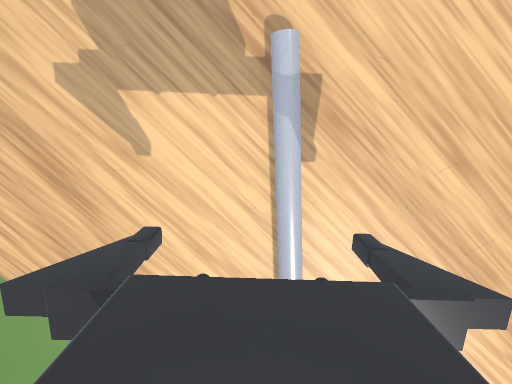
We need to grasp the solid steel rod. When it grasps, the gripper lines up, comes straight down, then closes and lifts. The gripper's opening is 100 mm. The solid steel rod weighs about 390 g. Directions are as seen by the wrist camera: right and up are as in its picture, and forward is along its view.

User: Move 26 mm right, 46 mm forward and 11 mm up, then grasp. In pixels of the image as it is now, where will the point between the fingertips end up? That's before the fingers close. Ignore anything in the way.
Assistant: (294, 210)

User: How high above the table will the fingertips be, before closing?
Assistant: 6 mm

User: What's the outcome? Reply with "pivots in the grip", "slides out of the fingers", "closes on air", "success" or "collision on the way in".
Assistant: success

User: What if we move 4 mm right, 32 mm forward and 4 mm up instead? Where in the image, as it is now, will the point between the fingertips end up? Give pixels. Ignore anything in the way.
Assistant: (262, 223)

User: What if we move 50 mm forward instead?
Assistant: (257, 226)
